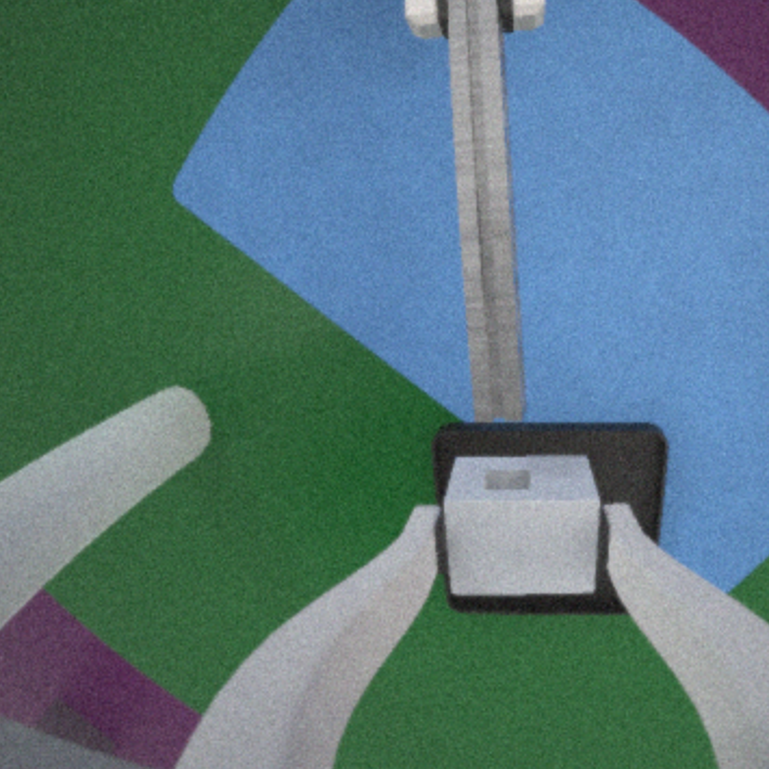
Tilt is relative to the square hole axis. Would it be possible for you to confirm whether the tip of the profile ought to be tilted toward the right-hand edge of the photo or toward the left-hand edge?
It ought to be tilted toward the left-hand edge.

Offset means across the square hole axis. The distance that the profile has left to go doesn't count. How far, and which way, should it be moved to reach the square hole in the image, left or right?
1 mm right

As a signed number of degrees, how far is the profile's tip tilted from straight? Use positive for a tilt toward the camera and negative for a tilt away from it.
+3°

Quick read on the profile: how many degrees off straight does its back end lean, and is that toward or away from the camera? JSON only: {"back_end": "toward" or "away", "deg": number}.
{"back_end": "away", "deg": 3}

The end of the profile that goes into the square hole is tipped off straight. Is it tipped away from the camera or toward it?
toward
